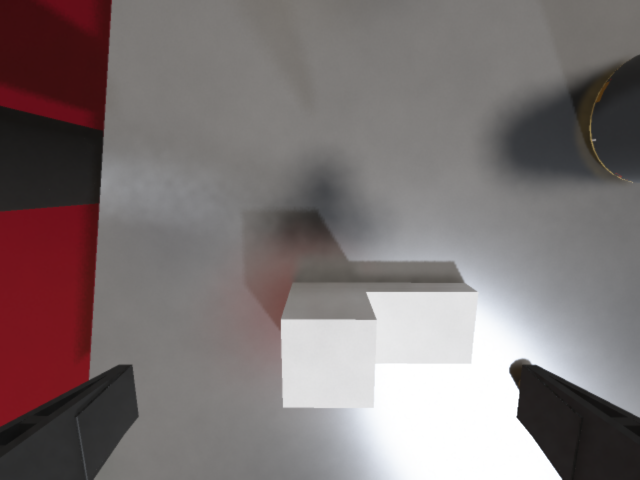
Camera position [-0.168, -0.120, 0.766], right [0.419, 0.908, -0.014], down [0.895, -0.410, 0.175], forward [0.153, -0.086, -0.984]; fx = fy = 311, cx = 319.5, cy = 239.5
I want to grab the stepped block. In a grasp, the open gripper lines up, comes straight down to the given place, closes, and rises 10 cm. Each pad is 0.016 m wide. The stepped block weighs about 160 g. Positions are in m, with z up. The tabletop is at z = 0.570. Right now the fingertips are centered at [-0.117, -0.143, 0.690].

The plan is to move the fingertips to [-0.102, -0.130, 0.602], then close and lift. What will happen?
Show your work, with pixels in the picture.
Open fingertips: [263, 301] and [452, 301]
Their height above the table: 0.032 m
Way in: clear.
The fingers overlap it by 0.024 m from their tips.
Width at the pads: 0.045 m
Once gripped, the pads press on it head-on.
Weight: about 160 g
Center of mass: [357, 332], 0.028 m horizontally from the middle of where it's gripped
The pads can hold that.
Answer: It's held firmly, and lifts cleanly.

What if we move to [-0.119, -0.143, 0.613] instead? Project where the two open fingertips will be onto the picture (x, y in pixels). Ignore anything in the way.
[222, 291] and [425, 290]

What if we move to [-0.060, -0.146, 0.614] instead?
[267, 389] and [461, 389]

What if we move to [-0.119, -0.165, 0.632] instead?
[167, 324] and [393, 324]

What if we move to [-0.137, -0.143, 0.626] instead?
[195, 267] and [420, 266]

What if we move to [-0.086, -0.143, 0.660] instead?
[221, 407] and [495, 408]

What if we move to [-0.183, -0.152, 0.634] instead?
[116, 183] and [364, 181]
